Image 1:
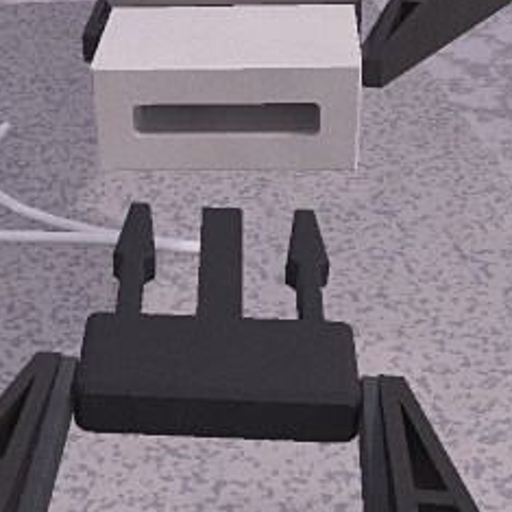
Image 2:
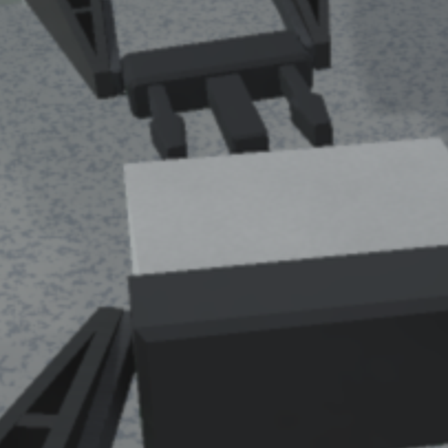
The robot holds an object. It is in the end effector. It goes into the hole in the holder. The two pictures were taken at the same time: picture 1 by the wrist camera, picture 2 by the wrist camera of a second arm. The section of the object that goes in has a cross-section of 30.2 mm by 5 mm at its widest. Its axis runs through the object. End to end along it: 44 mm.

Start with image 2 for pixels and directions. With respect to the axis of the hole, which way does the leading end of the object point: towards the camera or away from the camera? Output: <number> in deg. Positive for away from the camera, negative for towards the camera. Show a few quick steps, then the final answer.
Leading end at [251, 149]
30 mm back along its center line: [221, 85]
If it were straight, that would be at [226, 75]
The difference has a component of 6.9 px away from the camera
At about 5.07 px/mm, that's 6.9 / 5.07 = 1.4 mm
Its rear end leans asin(1.4 / 30) = 3° that way, so its leading end points towards the camera
So: -3
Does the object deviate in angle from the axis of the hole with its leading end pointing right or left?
right
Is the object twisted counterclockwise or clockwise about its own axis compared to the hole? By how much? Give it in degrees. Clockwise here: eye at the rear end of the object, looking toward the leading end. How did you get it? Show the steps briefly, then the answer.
Across its leading end, its midline runs from [168, 162] to [333, 136]
Matched to the hole, that would run from [168, 157] to [333, 141]
So it's rolled about 4° clockwise
So: clockwise, 4°
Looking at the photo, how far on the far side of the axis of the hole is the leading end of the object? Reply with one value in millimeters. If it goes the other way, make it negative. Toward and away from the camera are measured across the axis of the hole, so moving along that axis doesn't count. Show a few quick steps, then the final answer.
Image 2: leading end at [251, 149], hole at [284, 208]
Image 1: leading end at [221, 220], hole at [226, 120]
Let g be the gap along the axis, d the offset away from image 2's camera, and s the offset to the right in image 2
s ≈ -1.6 mm
In image 2 it looks 10.8 mm out along the axis: 0.52 g - 0.86 d - 0.01 s = 10.8
In image 1 it looks 14.6 mm out along the axis: 0.4 g + 0.9 d - 0.15 s = 14.6
Solving: g = 27.2 mm, d = 3.9 mm
So: 3.9
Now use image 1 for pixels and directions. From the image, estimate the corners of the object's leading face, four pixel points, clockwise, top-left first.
[130, 202], [315, 209], [312, 238], [130, 231]
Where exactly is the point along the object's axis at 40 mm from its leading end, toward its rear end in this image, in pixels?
[217, 394]
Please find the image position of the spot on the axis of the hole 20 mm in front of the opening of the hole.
[220, 174]
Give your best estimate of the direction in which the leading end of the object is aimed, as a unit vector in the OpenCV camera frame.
[0.04, -0.60, 0.80]
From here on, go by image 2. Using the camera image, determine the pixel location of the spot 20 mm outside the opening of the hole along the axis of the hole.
[261, 145]
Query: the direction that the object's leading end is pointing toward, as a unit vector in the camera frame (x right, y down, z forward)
[0.21, 0.49, -0.85]
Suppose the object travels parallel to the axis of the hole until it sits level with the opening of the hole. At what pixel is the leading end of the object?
[281, 233]
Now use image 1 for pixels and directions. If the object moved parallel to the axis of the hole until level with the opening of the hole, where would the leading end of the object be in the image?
[229, 142]
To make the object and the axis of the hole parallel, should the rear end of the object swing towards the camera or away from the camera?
towards
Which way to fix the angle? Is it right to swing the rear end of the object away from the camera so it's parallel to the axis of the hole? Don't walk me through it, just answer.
no
